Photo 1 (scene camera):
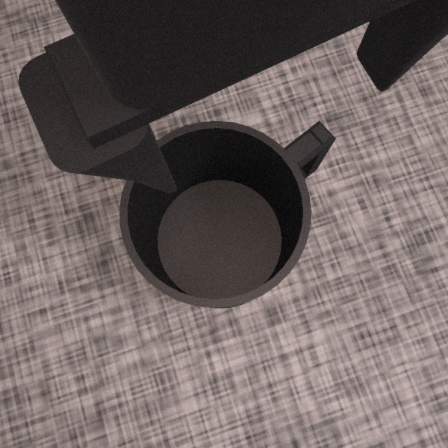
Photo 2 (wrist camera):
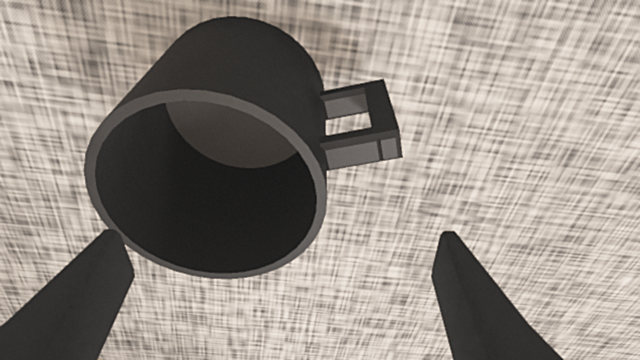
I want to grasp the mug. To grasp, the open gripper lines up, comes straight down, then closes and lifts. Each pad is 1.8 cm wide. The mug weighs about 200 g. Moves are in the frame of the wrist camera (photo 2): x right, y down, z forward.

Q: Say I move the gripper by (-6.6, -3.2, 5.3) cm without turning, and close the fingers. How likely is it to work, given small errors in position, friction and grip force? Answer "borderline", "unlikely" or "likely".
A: likely

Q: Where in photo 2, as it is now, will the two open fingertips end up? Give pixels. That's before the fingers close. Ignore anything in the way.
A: (19, 146) and (224, 146)

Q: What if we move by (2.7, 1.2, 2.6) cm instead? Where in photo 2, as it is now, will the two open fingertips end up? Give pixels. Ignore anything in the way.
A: (251, 274) and (497, 275)

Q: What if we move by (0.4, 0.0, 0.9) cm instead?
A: (157, 247) and (441, 248)
